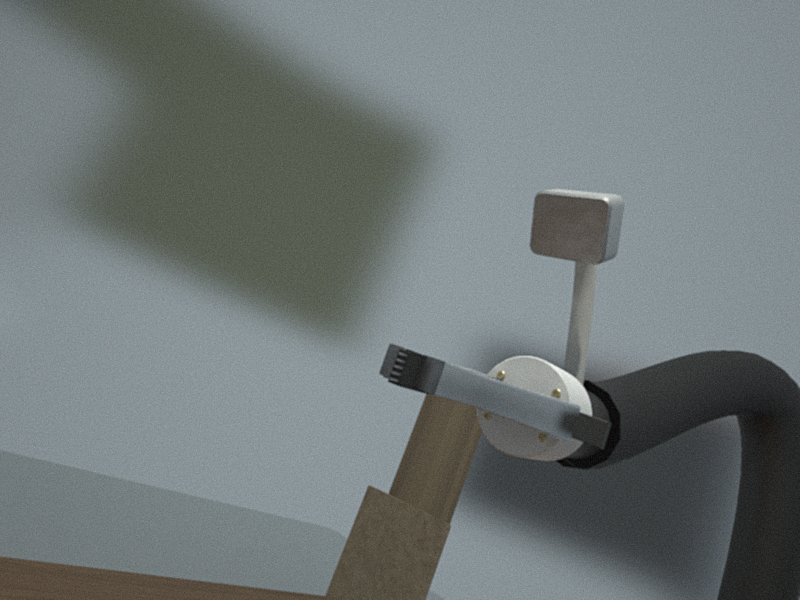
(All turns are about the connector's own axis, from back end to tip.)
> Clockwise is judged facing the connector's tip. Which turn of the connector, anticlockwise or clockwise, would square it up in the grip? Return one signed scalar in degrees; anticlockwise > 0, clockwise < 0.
0.0
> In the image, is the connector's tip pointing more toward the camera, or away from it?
toward
